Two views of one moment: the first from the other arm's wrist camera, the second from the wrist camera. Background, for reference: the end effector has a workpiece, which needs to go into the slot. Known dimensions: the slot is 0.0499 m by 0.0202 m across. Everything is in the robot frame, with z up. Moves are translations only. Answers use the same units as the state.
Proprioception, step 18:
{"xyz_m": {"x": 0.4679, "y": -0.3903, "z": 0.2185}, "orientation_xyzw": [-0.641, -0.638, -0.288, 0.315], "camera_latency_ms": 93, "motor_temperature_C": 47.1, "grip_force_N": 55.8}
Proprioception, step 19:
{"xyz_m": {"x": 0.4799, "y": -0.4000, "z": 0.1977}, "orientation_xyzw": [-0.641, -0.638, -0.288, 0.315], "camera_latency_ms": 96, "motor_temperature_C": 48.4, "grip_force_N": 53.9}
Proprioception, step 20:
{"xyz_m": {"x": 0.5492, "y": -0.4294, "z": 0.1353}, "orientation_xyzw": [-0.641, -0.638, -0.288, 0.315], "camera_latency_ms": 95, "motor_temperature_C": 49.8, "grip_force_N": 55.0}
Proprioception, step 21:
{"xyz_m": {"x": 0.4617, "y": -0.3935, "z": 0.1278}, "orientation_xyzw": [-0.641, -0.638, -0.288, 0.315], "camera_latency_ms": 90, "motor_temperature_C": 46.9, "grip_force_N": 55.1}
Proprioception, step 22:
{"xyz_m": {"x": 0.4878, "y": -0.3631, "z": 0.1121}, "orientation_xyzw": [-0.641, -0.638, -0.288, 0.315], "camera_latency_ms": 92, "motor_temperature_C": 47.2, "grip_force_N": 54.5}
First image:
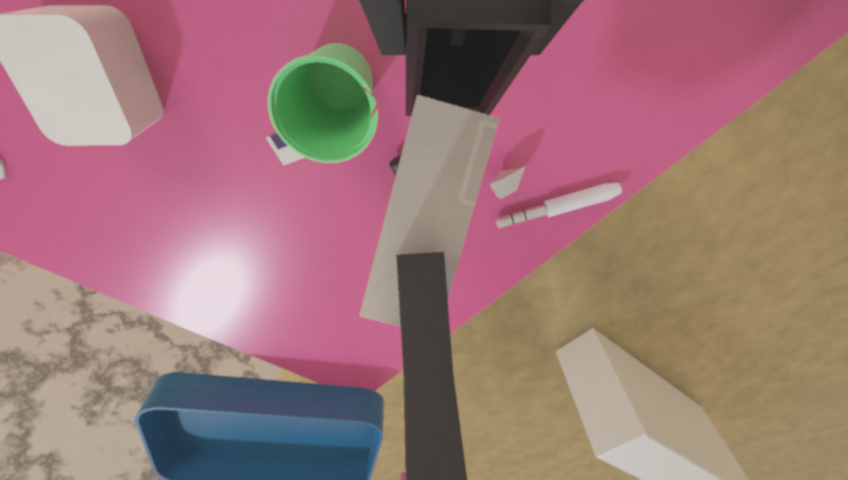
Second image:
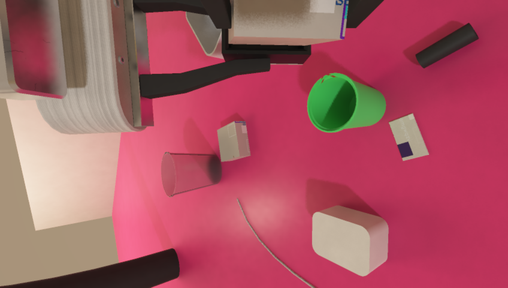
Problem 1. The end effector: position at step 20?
{"x": 0.5492, "y": -0.4294, "z": 0.1353}

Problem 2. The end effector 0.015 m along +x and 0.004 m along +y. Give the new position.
{"x": 0.5028, "y": -0.3591, "z": 0.1121}
